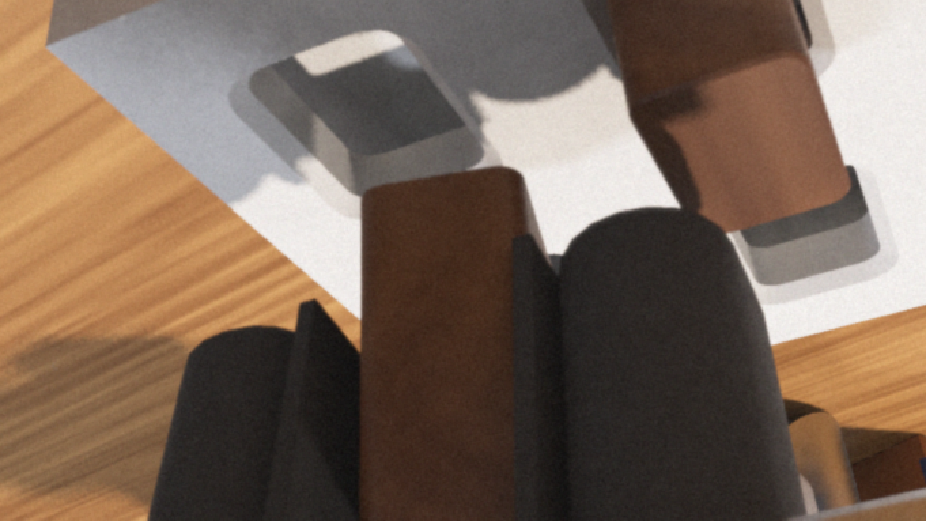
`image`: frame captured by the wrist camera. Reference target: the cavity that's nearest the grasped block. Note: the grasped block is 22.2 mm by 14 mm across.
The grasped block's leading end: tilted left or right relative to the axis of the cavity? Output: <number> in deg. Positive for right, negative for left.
1
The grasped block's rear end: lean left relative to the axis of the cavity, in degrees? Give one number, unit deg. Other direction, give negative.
1
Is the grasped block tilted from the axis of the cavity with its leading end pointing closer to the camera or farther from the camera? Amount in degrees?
0°
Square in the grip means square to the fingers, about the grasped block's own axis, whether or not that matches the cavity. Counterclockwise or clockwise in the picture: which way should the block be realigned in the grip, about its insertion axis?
counterclockwise
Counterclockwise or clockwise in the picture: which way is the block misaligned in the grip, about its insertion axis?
clockwise
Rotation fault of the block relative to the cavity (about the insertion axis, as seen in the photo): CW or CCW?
CW
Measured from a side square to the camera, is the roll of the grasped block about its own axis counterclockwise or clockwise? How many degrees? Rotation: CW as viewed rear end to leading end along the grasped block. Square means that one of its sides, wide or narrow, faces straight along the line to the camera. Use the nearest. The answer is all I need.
counterclockwise, 10°
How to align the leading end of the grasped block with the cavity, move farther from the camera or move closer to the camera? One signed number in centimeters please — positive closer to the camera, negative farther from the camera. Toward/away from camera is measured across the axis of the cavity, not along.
0.01
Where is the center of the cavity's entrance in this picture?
(372, 135)
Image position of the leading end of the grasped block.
(464, 241)
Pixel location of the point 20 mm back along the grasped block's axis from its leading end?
(476, 453)
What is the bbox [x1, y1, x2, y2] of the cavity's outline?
[234, 35, 495, 217]
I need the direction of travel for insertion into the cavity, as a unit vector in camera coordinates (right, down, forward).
[-0.09, -0.80, 0.59]
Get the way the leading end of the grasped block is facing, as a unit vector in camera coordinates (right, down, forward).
[-0.07, -0.81, 0.59]
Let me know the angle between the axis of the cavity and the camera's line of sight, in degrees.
52°
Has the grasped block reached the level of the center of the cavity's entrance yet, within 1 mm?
no
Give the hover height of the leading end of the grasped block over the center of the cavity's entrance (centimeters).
1.25 cm
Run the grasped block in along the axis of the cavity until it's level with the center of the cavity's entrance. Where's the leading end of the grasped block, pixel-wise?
(455, 131)
